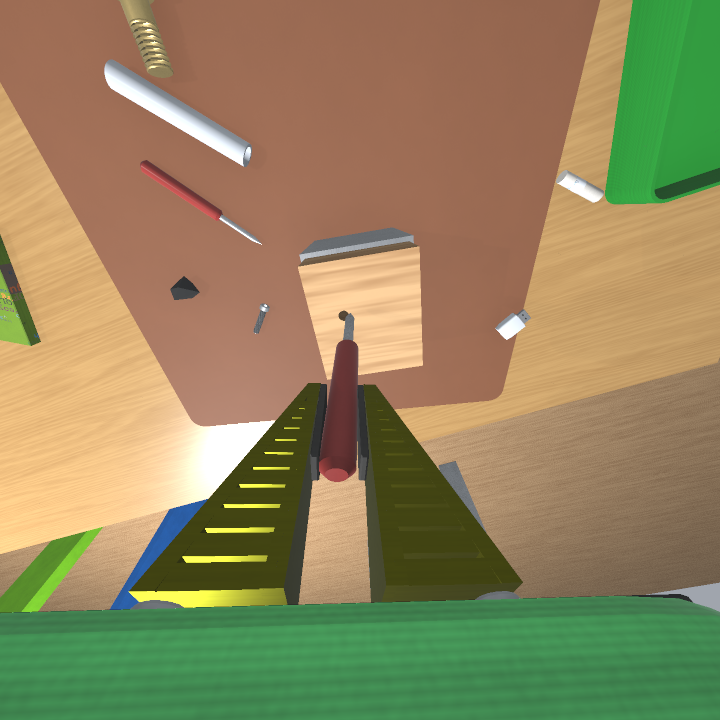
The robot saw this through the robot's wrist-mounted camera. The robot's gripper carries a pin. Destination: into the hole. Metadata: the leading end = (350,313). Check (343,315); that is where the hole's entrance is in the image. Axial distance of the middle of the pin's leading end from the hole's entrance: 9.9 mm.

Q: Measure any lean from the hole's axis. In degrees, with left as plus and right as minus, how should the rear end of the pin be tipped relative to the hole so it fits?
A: -2°

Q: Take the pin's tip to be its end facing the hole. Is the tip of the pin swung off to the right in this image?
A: Yes.

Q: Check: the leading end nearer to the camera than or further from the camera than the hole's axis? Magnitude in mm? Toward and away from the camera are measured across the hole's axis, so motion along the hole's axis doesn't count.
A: 5.0 mm nearer

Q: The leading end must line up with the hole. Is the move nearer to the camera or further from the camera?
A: Further

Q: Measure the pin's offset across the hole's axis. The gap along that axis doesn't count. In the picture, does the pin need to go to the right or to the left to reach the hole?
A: It needs to go to the left.

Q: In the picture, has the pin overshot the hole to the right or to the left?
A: It has overshot to the right.

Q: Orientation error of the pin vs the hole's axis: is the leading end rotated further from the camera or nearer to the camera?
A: Nearer

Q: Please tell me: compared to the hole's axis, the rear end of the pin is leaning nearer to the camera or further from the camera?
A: Further

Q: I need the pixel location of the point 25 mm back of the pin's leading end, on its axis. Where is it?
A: (348,334)

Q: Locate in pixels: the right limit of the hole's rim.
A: (349,315)

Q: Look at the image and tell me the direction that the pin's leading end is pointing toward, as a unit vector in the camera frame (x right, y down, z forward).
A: [0.00, -0.57, 0.82]

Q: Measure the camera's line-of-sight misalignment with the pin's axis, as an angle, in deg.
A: 23

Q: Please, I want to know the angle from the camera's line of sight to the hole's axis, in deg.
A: 20

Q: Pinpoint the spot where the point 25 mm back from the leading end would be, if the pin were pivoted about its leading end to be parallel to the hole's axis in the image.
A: (350,331)

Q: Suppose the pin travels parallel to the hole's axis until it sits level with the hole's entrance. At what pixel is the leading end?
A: (350,307)
